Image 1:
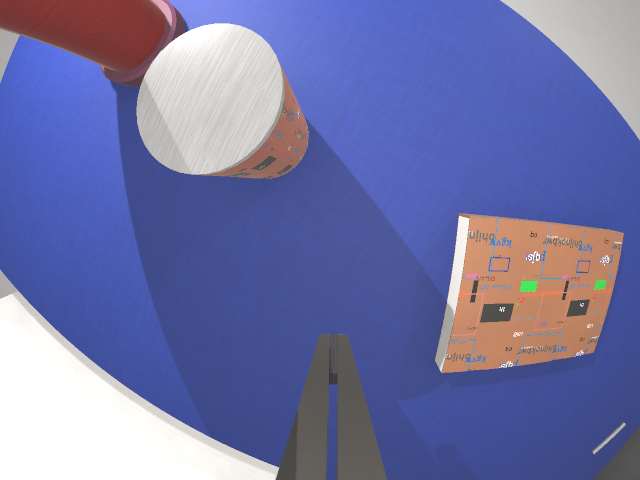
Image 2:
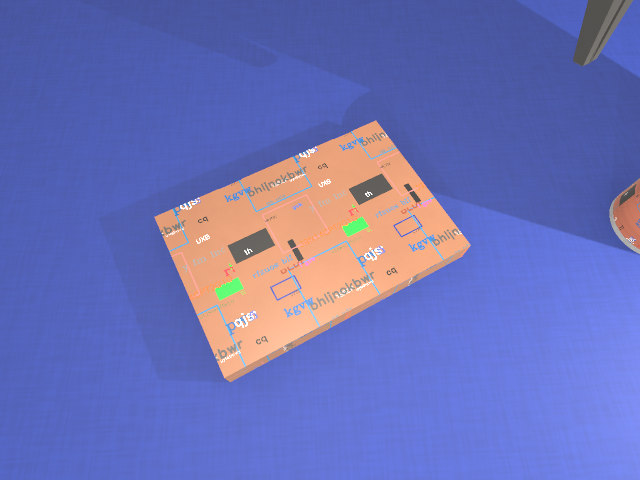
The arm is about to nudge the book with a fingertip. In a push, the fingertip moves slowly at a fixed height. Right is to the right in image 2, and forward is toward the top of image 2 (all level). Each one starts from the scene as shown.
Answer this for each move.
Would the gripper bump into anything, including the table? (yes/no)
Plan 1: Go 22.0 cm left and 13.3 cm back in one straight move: no
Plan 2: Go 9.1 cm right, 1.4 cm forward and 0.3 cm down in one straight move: no
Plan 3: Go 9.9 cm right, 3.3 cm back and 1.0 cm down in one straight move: yes
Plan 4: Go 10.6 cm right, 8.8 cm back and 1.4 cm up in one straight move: yes
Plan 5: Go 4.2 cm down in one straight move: no
